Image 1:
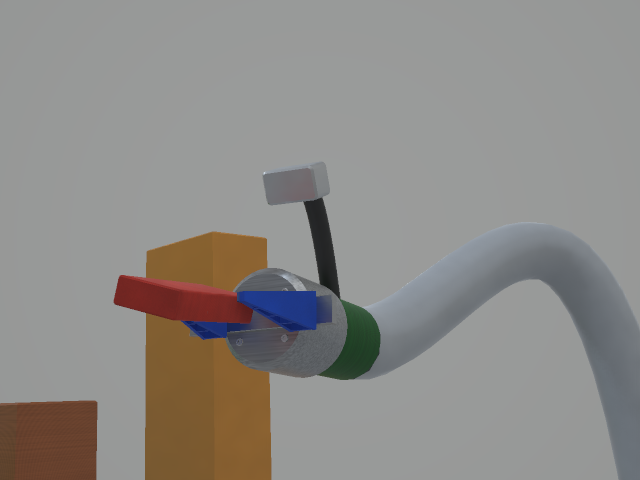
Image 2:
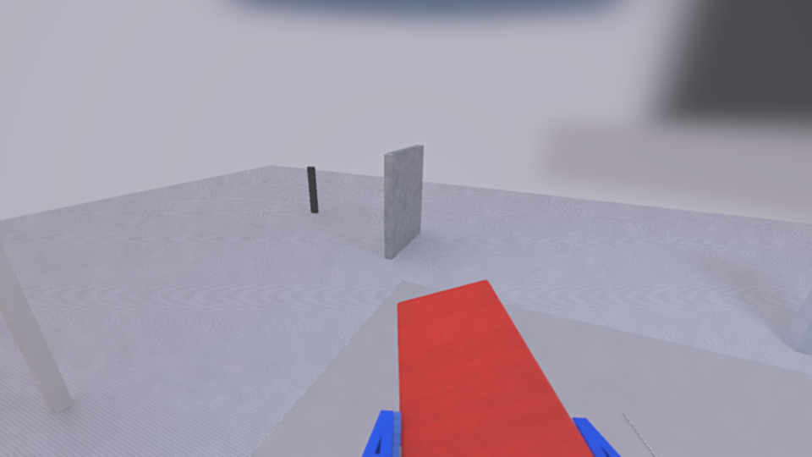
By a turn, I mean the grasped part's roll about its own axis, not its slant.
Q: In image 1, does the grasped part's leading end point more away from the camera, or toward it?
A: Toward

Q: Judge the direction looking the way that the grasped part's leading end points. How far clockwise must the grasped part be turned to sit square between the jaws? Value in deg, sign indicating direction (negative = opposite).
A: 17
